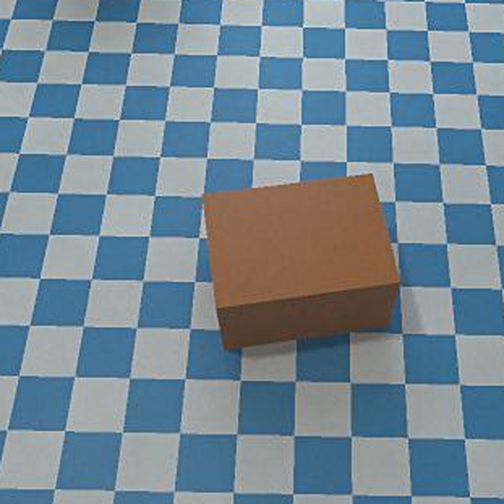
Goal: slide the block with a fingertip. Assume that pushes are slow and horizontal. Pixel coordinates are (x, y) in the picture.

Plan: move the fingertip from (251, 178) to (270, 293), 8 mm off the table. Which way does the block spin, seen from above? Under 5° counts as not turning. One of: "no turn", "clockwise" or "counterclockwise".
counterclockwise
